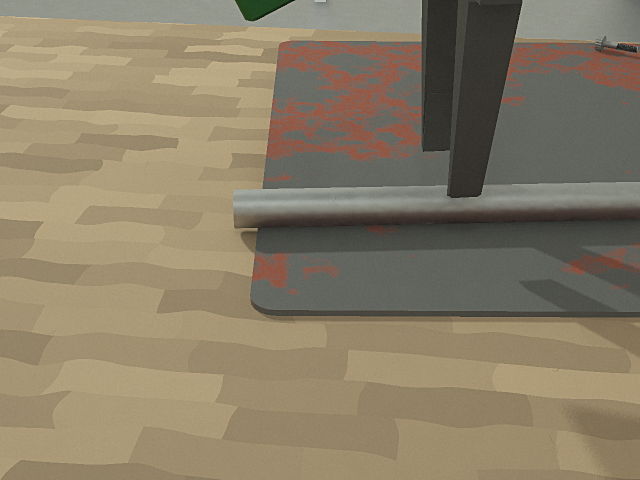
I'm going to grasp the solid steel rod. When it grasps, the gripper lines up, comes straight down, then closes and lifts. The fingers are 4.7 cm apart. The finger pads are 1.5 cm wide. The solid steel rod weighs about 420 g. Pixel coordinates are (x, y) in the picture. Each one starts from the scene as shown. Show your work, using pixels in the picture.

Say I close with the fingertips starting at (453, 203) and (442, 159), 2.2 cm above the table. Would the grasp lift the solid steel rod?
Way in: clear.
Between the pads: nothing. They close 0.4 cm short of it.
Answer: No.

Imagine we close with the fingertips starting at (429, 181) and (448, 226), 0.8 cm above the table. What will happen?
Way in: clear.
The fingers overlap it by 1.0 cm from their tips.
Width at the pads: 1.8 cm
Once gripped, the pads press on it head-on.
Weight: about 420 g
Center of mass: (440, 204), 0.0 cm horizontally from the middle of where it's gripped
The pads can hold that.
Answer: It's held firmly, and lifts cleanly.

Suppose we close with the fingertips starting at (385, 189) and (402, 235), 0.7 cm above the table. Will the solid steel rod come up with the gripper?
Way in: clear.
The fingers overlap it by 1.2 cm from their tips.
Width at the pads: 1.8 cm
Once gripped, the pads press on it head-on.
Weight: about 420 g
Center of mass: (440, 204), 2.3 cm horizontally from the middle of where it's gripped
The pads can hold that.
Answer: Yes.
